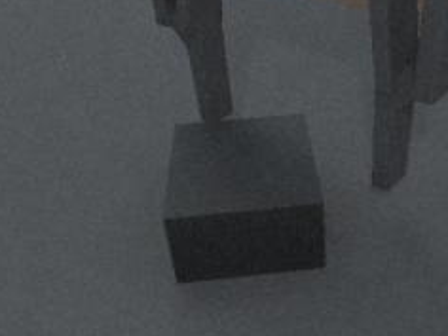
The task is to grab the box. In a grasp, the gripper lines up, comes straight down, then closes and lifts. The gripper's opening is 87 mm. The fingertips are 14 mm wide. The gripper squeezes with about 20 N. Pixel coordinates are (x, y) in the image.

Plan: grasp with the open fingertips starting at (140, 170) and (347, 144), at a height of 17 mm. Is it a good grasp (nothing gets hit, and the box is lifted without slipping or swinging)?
Yes.
